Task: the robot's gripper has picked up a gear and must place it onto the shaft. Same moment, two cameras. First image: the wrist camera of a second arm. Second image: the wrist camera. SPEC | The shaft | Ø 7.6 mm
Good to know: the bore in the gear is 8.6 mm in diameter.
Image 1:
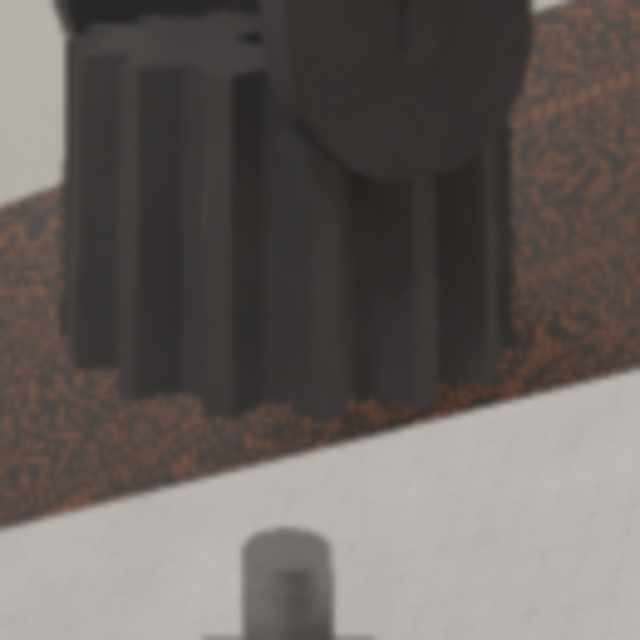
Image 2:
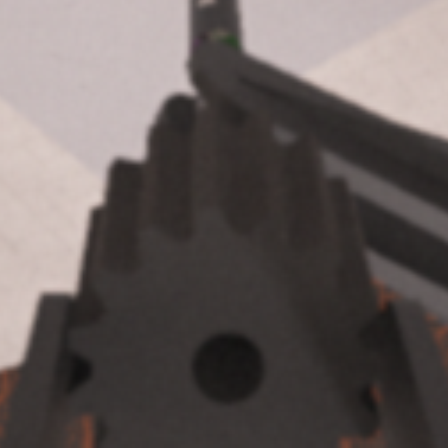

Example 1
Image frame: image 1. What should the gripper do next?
It's lined up and straight, so guide it straight on.
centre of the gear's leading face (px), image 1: (287, 330)
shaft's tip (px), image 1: (287, 549)
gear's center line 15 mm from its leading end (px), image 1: (286, 145)
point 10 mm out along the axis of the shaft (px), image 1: (287, 420)
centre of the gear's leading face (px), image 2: (223, 239)
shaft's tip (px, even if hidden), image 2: (220, 170)
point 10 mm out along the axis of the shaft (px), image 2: (222, 209)
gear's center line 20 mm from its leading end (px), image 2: (227, 343)
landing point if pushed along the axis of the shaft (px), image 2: (220, 170)
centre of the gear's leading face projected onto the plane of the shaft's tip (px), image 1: (287, 549)
